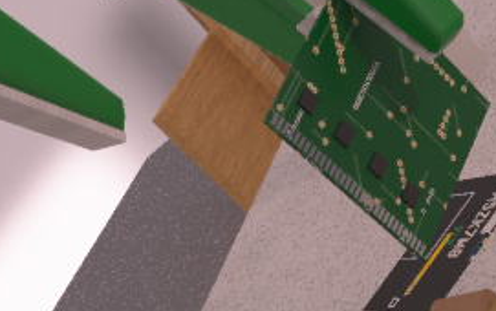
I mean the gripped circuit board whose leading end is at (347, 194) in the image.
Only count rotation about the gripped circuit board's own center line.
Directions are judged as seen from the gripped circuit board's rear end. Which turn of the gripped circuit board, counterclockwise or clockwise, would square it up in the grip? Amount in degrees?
clockwise, 28 degrees

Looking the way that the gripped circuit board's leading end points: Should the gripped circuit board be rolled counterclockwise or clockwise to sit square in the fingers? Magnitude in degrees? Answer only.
clockwise, 28 degrees

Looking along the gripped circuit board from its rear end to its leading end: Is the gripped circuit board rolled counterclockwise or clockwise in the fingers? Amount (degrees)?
counterclockwise, 28 degrees

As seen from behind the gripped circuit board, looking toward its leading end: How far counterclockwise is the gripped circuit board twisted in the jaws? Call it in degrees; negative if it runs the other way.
28
